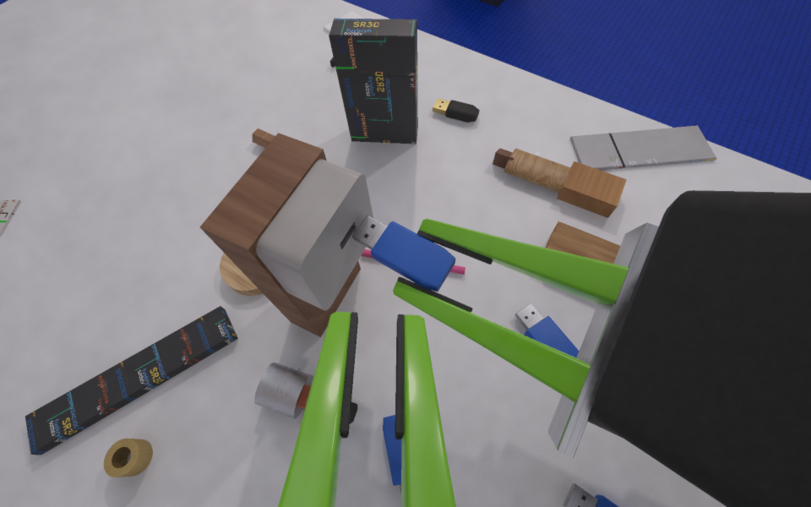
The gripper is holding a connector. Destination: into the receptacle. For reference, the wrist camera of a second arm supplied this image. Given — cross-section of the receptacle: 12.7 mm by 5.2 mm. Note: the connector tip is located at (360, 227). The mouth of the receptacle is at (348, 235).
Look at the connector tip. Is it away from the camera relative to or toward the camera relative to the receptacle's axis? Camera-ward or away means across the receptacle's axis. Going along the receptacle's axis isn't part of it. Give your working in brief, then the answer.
Tip at (360, 227), receptacle at (348, 235)
Gap along the axis ≈ 1.1 mm
Pushed straight in, it lands at (358, 226)
Its miss has a component of 5.7 px away from the camera
Scale that way ≈ 0.83 px/mm
Offset = 5.7 / 0.83 = 6.9 mm
So: Away
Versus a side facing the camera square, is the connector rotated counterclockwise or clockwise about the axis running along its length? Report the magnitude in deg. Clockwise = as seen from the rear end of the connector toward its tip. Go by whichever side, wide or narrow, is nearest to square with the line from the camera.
Clockwise, 14°
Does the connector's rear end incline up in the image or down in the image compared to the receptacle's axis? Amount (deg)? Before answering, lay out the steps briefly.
Tip at (360, 227)
30 mm back along its center line: (417, 258)
If it were straight, that would be at (421, 252)
The difference has a component of 7.7 px down in the image
At about 2.34 px/mm, that's 7.7 / 2.34 = 3.3 mm
Its rear end leans asin(3.3 / 30) = 6° that way, so its tip points up in the image
So: Down, 6°
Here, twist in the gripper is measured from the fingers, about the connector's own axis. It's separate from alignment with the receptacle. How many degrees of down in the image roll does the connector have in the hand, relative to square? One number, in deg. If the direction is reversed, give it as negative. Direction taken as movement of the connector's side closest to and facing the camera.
-13
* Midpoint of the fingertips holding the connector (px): (408, 255)
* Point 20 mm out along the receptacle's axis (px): (389, 252)
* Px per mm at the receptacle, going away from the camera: 0.9
